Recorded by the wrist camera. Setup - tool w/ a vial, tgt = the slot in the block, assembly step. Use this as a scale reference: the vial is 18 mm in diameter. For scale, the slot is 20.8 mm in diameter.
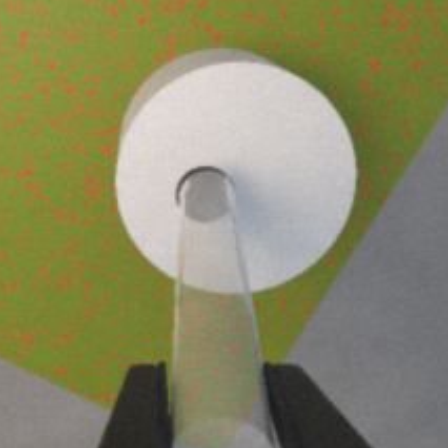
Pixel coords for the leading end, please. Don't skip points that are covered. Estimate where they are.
(207, 195)
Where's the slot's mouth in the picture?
(205, 194)
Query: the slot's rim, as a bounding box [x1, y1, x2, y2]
[175, 166, 234, 222]
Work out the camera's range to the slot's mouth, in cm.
24.0 cm
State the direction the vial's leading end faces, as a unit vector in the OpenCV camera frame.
[0.08, -0.30, 0.95]
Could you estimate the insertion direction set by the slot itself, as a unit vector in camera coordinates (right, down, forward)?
[0.00, -0.22, 0.98]
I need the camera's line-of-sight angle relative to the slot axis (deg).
18°
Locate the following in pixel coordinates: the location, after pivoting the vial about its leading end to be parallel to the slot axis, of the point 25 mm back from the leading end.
(215, 220)
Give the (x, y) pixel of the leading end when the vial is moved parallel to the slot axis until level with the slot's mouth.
(203, 184)
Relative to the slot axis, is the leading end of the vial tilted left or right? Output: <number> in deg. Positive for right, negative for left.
6
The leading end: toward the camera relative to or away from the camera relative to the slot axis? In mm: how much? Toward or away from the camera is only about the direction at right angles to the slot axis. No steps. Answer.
toward, 3.7 mm
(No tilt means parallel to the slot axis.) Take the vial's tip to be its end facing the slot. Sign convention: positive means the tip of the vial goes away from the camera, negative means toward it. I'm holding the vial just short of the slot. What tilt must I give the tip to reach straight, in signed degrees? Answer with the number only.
3
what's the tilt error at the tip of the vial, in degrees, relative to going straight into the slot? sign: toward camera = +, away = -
+3°
